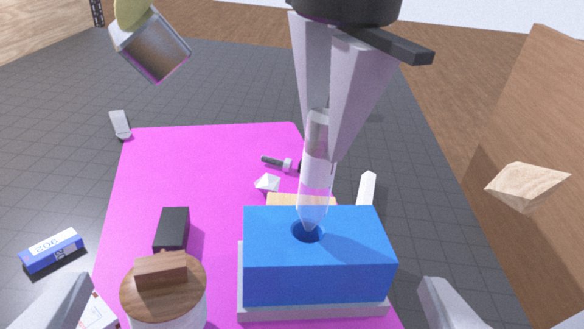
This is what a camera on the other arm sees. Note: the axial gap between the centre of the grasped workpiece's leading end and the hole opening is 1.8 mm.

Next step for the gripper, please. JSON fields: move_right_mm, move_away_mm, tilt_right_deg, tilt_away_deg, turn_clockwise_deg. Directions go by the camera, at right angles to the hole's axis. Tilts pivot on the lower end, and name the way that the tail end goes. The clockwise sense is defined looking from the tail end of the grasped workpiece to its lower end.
{"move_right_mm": -0.3, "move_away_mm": 0.0, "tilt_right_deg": 0, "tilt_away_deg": 0, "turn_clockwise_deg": 0}
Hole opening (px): (307, 230)
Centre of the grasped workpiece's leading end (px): (308, 228)
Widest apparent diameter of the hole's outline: 31 px
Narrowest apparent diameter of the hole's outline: 22 px
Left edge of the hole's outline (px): (292, 227)
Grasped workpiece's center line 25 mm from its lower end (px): (312, 206)
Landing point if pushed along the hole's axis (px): (308, 230)
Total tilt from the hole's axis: 0°
